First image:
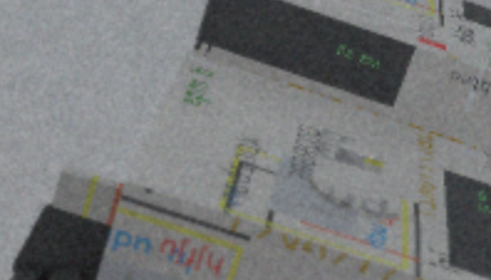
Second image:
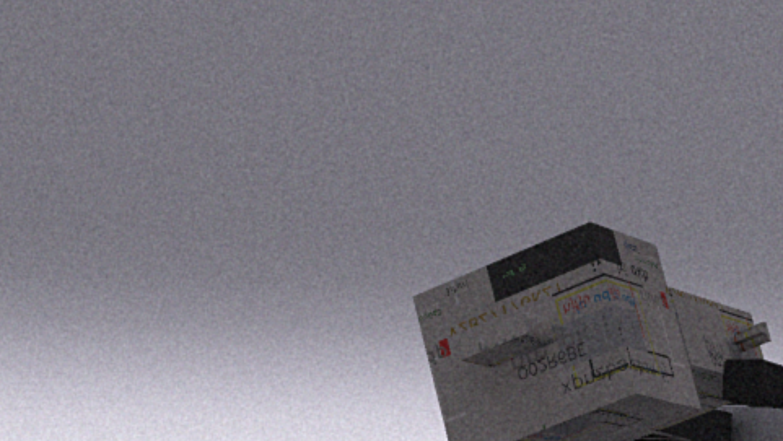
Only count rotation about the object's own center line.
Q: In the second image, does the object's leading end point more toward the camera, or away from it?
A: Toward
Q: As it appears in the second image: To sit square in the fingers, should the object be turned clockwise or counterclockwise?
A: Clockwise
